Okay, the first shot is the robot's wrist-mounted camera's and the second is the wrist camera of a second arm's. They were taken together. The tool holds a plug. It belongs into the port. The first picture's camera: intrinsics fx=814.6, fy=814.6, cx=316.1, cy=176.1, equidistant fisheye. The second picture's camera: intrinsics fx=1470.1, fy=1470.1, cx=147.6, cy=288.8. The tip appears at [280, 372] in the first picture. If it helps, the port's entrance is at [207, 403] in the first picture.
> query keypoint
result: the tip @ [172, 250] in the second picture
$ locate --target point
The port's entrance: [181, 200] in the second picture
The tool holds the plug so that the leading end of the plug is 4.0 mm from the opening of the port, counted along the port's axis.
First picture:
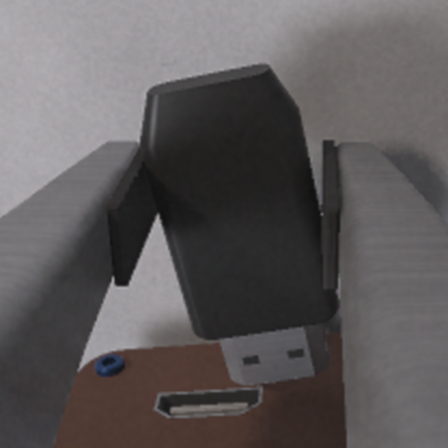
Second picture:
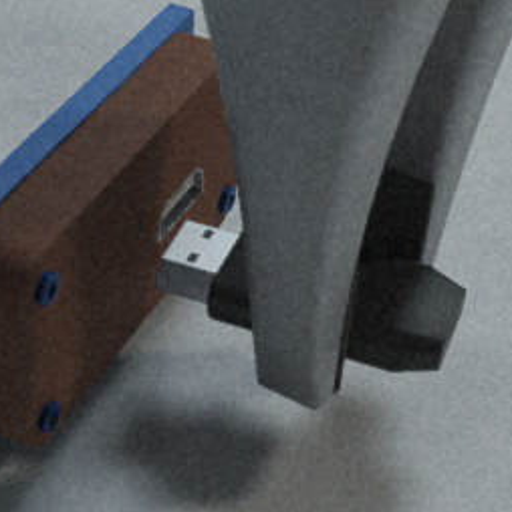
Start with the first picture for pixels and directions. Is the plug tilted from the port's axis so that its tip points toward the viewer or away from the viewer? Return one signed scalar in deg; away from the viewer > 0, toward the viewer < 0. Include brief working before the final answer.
Tip at [280, 372]
30 mm back along its center line: [230, 175]
If it were straight, that would be at [249, 173]
The difference has a component of 1.4 px away from the viewer
At about 2.92 px/mm, that's 1.4 / 2.92 = 0.5 mm
Its back end leans asin(0.5 / 30) = 1° that way, so its tip points toward the viewer
=> -1
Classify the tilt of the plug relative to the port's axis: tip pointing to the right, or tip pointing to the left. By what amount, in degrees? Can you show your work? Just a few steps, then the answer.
Tip at [280, 372]
30 mm back along its center line: [230, 175]
If it were straight, that would be at [249, 173]
The difference has a component of 18.9 px to the left
At about 8.11 px/mm, that's 18.9 / 8.11 = 2.3 mm
Its back end leans asin(2.3 / 30) = 4° that way, so its tip points to the right
=> Right, 4°
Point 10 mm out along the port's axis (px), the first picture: [194, 345]
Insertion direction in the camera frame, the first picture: [0.11, 0.92, 0.37]
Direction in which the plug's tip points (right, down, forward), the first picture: [0.19, 0.91, 0.37]
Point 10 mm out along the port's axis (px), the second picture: [240, 220]
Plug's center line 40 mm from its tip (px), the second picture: [435, 324]
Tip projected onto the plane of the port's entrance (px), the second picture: [148, 241]
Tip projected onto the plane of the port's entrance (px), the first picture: [284, 395]
